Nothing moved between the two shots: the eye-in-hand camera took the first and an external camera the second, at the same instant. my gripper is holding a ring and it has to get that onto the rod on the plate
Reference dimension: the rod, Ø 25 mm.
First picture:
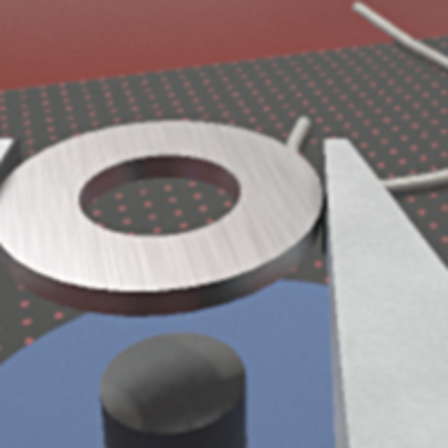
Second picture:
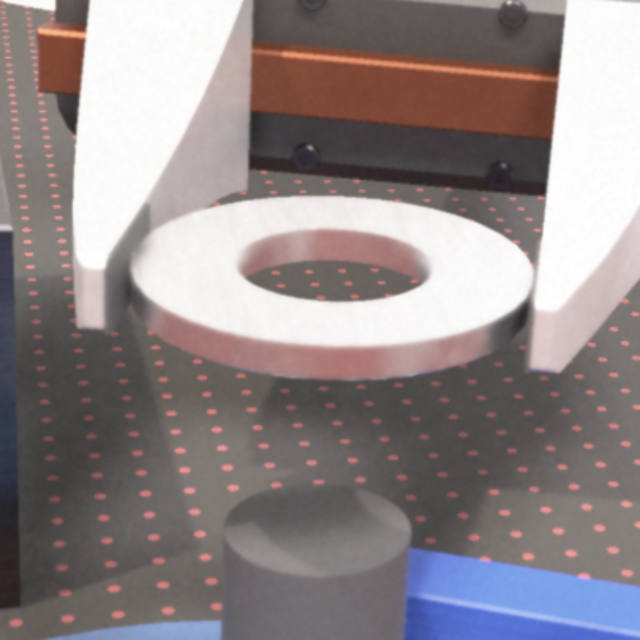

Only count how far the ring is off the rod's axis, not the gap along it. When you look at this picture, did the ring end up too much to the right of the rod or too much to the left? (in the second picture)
right
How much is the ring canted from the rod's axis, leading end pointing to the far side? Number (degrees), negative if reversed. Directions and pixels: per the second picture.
-0.1
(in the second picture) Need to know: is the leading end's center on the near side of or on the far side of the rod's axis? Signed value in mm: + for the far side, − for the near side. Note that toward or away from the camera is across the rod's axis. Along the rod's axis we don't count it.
1.7
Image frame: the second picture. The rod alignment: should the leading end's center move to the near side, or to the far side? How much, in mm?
1.7 mm to the near side
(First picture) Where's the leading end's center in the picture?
(161, 217)
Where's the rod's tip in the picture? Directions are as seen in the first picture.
(173, 379)
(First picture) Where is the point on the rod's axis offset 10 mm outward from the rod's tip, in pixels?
(171, 330)
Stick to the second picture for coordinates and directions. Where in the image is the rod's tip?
(317, 527)
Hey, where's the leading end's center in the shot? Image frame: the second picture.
(333, 296)
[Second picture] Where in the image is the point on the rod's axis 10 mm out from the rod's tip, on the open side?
(321, 461)
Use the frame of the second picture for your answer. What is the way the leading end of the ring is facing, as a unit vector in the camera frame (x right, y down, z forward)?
[-0.08, 0.93, 0.36]
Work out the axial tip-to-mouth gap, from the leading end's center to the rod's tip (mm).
33.0
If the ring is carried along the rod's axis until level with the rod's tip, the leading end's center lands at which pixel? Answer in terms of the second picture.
(323, 521)
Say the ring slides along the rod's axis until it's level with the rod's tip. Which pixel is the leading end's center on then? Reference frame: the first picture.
(169, 386)
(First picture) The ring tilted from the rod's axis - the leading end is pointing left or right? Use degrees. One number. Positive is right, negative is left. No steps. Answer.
-0.7
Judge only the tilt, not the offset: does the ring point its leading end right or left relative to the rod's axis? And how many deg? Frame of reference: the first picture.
0.7° left
